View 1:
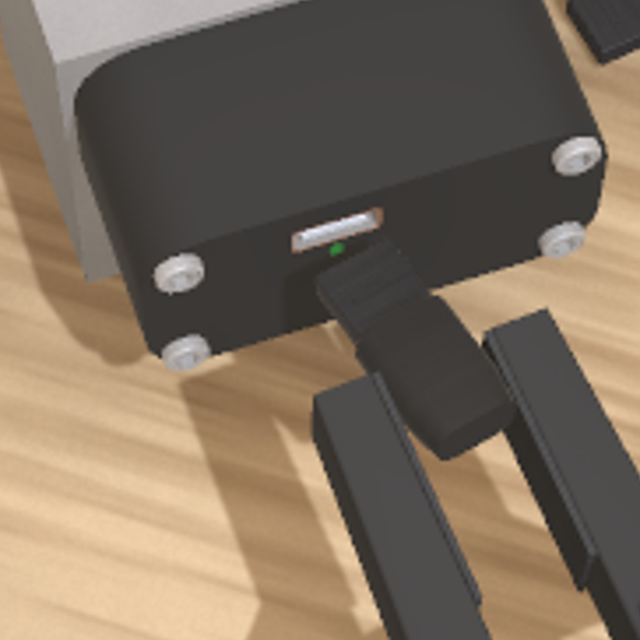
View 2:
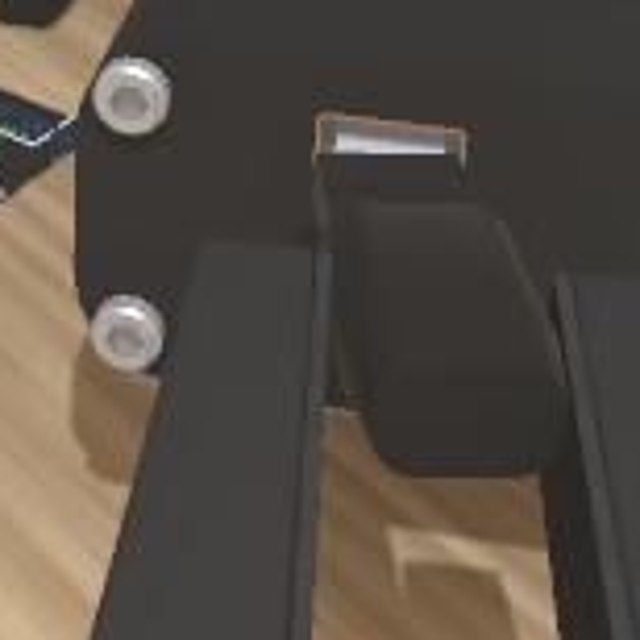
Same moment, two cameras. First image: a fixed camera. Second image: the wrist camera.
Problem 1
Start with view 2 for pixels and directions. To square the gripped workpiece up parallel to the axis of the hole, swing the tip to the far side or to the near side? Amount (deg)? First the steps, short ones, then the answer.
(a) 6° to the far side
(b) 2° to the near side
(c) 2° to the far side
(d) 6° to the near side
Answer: Tip at x=385, y=176
30 mm back along its center line: x=464, y=405
If it were straight, that would be at x=354, y=439
The difference has a component of 43.7 px to the near side
At about 13.18 px/mm, that's 43.7 / 13.18 = 3.3 mm
Its rear end leans asin(3.3 / 30) = 6° that way, so its tip points to the far side
=> d

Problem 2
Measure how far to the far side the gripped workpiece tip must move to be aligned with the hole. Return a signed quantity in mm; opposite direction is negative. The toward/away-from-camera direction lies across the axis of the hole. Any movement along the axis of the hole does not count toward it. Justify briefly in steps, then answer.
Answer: View 2: tip at x=385, y=176, hole at x=389, y=149
View 1: tip at x=351, y=264, hole at x=336, y=230
Let g be the gap along the axis, d the offset away from view 2's camera, and s the offset to the right in view 2
s ≈ 0.0 mm
In view 2 it looks 2.2 mm out along the axis: 0.52 g + 0.85 d = 2.2
In view 1 it looks 5.2 mm out along the axis: 0.89 g + 0.44 d + 0.1 s = 5.2
Solving: g = 6.5 mm, d = -1.4 mm
=> 1.4

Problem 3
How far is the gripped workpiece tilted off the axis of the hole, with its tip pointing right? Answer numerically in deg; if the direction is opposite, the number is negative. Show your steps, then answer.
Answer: Tip at x=385, y=176
30 mm back along its center line: x=464, y=405
If it were straight, that would be at x=354, y=439
The difference has a component of 105.6 px right
At about 16.02 px/mm, that's 105.6 / 16.02 = 6.6 mm
Its rear end leans asin(6.6 / 30) = 13° that way, so its tip points left
=> -13
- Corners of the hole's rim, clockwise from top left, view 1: x=294, y=234, x=378, y=209, x=378, y=226, x=294, y=251
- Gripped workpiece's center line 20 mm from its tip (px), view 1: x=430, y=369
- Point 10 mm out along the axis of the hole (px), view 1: x=359, y=290
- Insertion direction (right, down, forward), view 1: [-0.32, -0.87, 0.36]
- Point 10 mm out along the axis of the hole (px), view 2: x=381, y=216
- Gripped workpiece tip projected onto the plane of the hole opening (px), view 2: x=390, y=135
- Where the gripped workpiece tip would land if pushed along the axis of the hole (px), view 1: x=336, y=225
